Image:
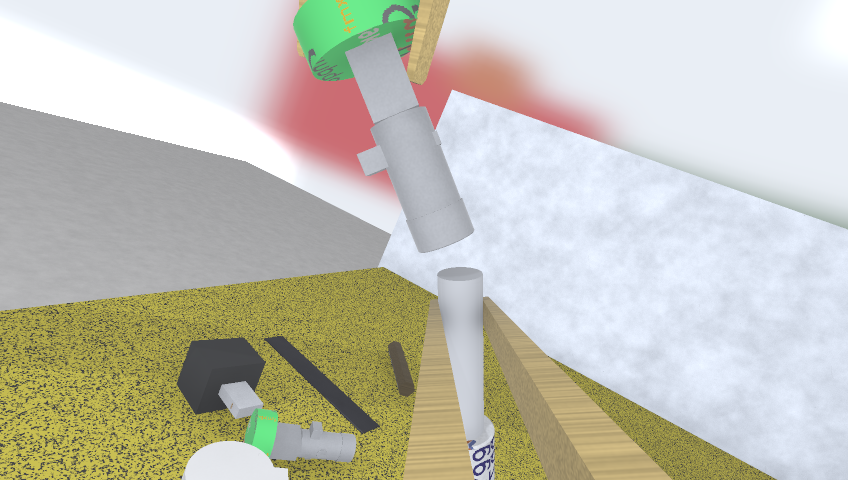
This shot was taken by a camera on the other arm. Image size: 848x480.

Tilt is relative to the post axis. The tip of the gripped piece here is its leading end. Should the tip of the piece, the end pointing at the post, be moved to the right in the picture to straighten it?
No

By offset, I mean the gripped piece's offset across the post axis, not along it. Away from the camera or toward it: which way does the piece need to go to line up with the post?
toward

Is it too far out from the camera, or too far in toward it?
Too far out from the camera, 1.8 mm.

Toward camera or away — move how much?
1.8 mm toward the camera.

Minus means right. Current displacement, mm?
3.8 mm

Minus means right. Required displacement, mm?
-3.8 mm

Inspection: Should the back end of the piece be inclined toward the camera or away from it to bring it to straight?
The back end should be inclined 3.6° toward the camera.
